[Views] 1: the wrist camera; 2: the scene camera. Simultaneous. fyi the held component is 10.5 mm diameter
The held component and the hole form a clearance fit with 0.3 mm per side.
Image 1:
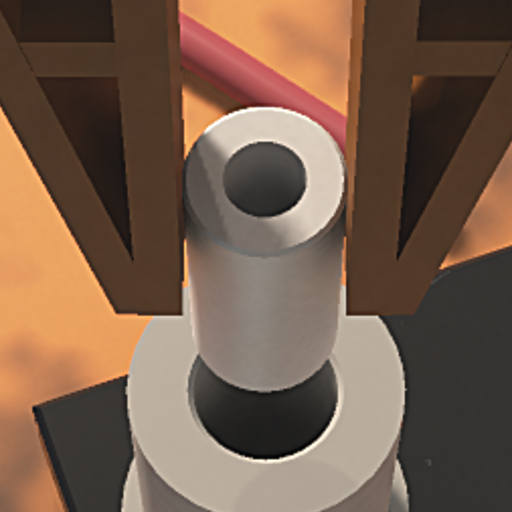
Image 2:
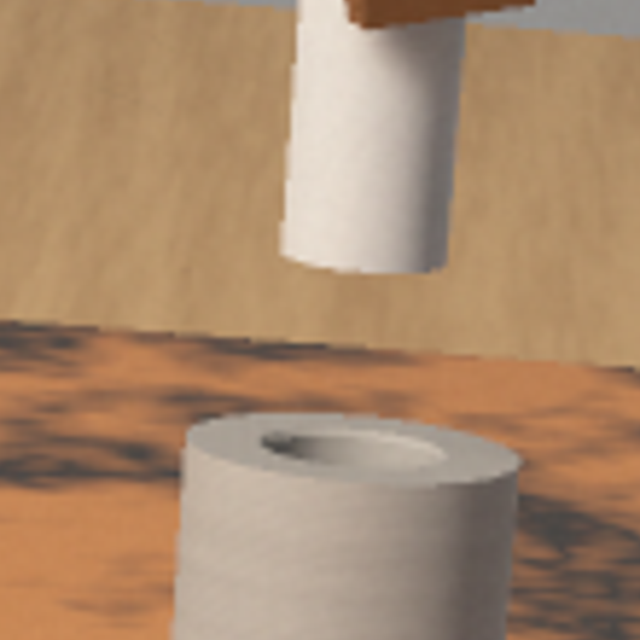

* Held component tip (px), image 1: (264, 323)
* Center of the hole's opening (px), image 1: (265, 389)
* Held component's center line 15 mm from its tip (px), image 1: (264, 233)
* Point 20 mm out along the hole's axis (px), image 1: (266, 281)
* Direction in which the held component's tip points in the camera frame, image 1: [0.02, 0.34, 0.94]
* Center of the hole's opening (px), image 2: (353, 448)
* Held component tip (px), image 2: (364, 257)
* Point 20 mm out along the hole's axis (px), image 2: (376, 134)
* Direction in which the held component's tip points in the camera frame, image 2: [-0.09, 0.94, 0.32]
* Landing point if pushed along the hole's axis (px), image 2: (349, 448)
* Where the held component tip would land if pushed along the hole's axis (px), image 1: (264, 386)
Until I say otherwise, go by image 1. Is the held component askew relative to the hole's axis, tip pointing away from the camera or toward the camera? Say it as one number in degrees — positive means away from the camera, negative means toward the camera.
0
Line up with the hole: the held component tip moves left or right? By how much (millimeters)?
0.1 mm right
